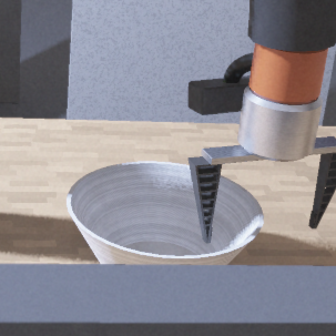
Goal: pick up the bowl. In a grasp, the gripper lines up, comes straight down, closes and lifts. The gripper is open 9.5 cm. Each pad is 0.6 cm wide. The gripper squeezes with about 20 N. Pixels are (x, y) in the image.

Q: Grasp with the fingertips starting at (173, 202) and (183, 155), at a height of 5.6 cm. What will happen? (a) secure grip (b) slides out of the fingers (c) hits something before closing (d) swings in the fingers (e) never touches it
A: d
